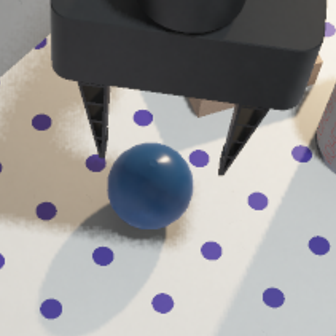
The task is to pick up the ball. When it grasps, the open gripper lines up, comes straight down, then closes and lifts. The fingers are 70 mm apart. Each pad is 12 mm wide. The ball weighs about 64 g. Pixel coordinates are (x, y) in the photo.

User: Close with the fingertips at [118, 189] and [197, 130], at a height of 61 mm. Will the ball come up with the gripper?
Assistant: No
